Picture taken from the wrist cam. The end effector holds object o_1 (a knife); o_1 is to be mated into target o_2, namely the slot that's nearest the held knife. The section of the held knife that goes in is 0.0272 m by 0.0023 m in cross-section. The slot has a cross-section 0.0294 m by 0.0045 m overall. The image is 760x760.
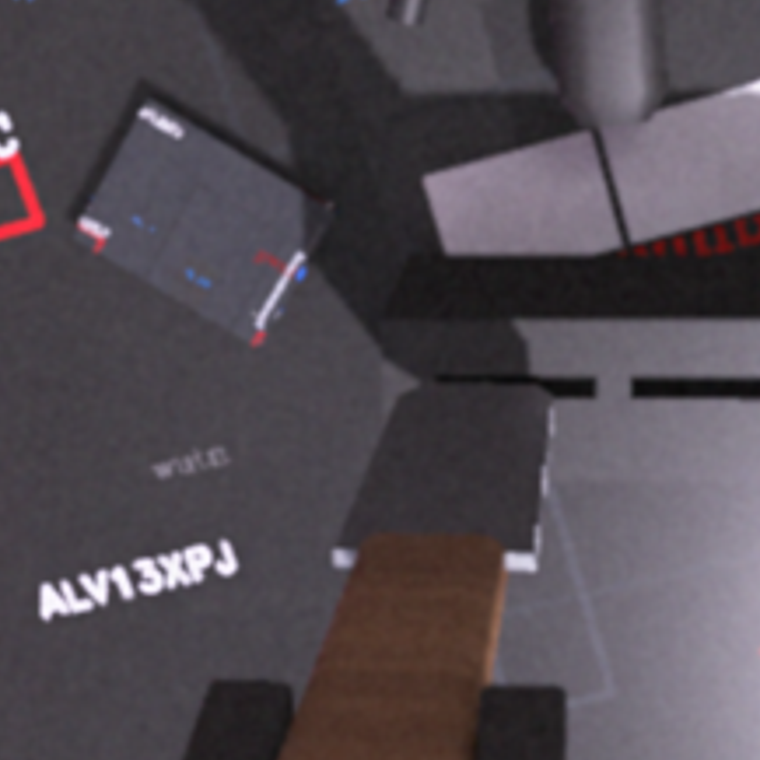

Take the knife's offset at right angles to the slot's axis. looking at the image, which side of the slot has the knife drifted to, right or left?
left

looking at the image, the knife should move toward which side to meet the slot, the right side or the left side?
the right side

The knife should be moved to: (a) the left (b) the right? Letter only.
b
